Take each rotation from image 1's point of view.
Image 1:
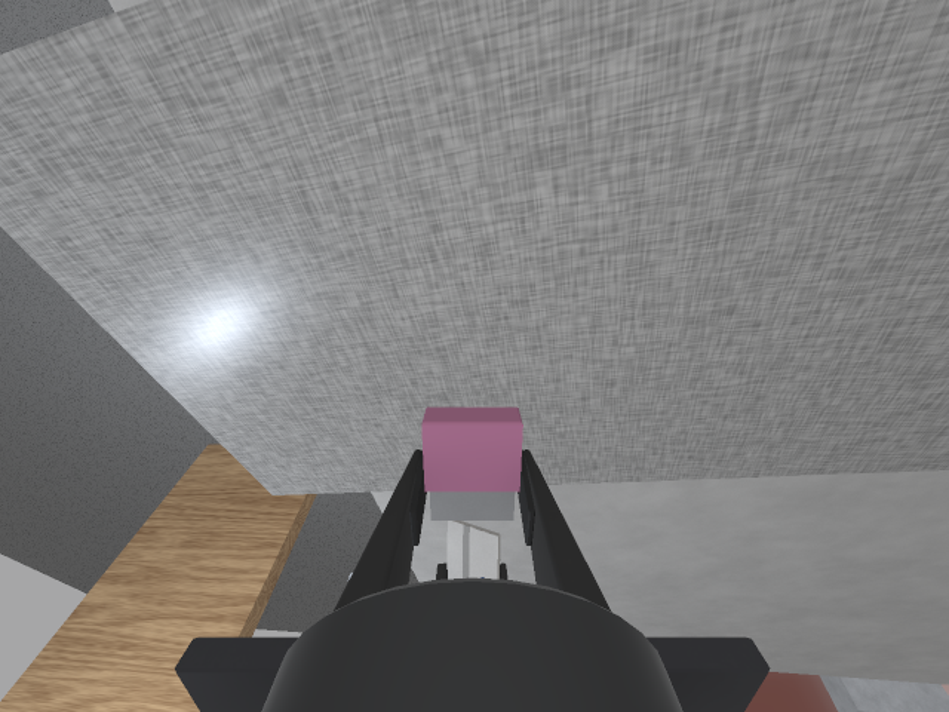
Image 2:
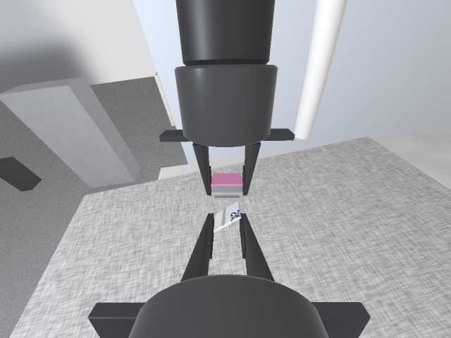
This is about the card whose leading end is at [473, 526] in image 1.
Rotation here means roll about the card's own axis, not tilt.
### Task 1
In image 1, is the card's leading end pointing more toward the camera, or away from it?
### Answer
toward

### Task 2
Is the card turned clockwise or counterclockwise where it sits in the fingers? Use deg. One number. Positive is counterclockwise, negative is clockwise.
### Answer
-30

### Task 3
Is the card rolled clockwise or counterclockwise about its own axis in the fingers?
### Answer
clockwise

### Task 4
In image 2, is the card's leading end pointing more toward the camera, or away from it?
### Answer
away
